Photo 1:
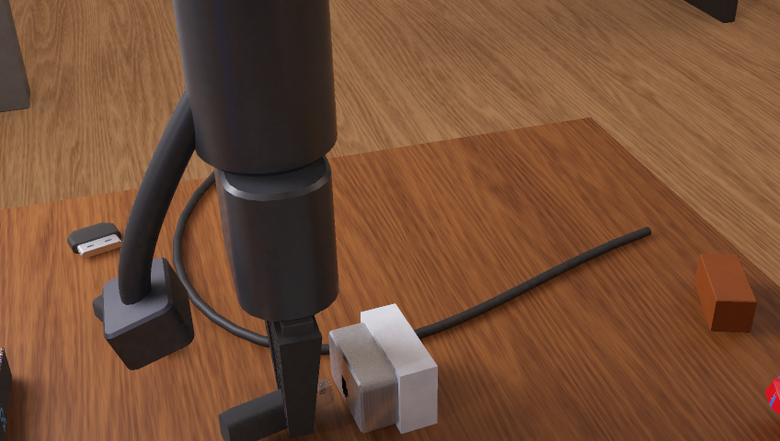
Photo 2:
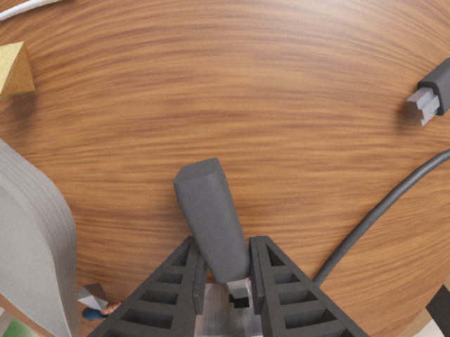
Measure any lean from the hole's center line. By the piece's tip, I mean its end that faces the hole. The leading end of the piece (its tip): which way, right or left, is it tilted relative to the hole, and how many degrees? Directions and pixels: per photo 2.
Right, 9°
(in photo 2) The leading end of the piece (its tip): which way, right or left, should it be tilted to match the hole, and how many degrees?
Left, 9°
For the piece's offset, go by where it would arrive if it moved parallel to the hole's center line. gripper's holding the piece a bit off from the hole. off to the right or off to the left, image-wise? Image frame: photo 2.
to the right
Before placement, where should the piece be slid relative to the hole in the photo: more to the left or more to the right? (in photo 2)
It should be slid more to the left.
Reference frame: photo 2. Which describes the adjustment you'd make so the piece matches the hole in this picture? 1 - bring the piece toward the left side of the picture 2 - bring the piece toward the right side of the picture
1
